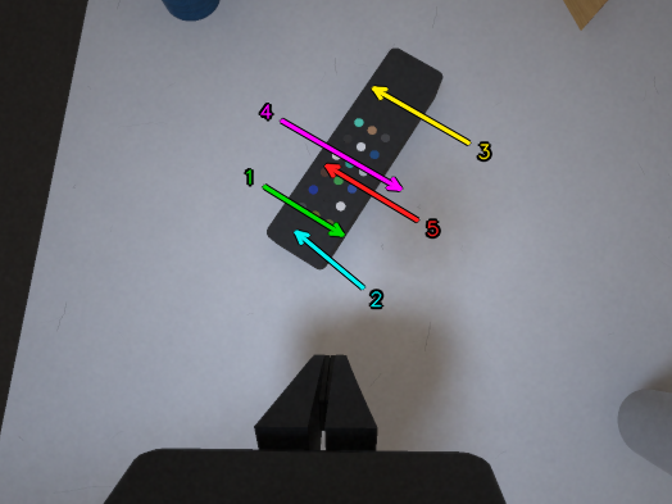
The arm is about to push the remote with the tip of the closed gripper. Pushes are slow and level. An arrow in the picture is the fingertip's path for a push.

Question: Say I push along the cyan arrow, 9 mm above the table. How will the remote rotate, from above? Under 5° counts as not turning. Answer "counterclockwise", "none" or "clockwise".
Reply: clockwise
